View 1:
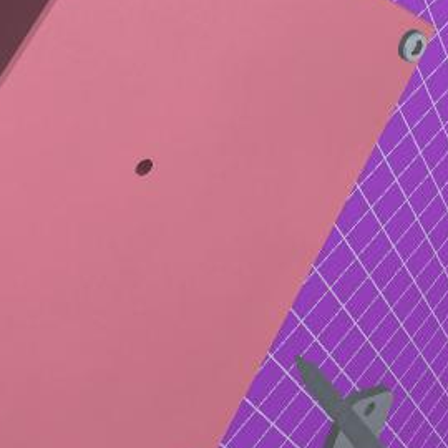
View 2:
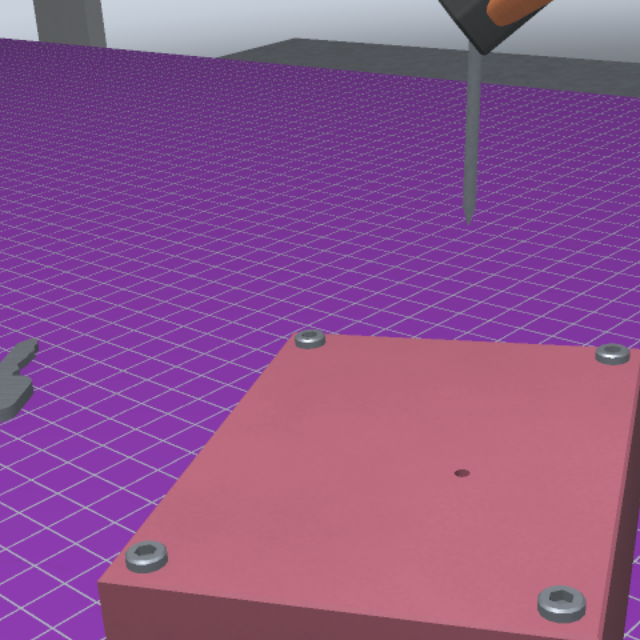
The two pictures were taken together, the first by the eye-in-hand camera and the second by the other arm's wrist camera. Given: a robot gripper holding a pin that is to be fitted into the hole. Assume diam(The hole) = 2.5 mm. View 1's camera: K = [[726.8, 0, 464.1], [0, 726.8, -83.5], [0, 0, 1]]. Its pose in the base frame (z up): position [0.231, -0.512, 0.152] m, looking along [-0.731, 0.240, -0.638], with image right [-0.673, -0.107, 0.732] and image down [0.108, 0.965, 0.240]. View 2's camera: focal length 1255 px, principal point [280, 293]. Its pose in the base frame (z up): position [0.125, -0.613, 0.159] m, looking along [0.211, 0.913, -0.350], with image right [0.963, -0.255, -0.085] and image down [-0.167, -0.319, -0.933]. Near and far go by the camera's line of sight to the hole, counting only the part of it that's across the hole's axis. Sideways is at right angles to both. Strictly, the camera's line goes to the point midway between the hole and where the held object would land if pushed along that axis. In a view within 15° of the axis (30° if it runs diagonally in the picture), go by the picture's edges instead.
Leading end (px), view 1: [294, 355]
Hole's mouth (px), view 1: [144, 167]
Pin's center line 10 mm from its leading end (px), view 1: [349, 423]
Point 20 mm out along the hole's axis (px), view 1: [215, 240]
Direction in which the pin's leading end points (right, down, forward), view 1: [-0.69, -0.23, 0.69]
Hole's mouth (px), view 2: [462, 473]
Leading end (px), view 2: [468, 225]
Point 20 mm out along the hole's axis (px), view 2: [457, 357]
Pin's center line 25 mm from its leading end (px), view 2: [475, 55]
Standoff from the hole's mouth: 40.8 mm
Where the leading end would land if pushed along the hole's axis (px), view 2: [476, 469]
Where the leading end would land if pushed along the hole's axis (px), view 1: [126, 174]
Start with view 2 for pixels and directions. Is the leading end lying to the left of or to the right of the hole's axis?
Right
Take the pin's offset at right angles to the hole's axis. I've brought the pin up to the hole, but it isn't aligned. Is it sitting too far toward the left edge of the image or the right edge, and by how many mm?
The right edge, 2.3 mm
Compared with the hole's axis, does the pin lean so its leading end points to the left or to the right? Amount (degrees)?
Left, 4.0 degrees
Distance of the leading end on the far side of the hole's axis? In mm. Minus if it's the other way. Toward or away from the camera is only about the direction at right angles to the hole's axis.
+1.0
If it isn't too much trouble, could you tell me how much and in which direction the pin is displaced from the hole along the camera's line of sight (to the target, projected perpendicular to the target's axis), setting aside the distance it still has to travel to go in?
1.0 mm away from the camera
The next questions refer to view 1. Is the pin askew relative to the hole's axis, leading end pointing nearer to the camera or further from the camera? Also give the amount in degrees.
Further, 2.9 degrees
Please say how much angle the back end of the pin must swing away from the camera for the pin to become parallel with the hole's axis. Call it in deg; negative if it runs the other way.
+2.9
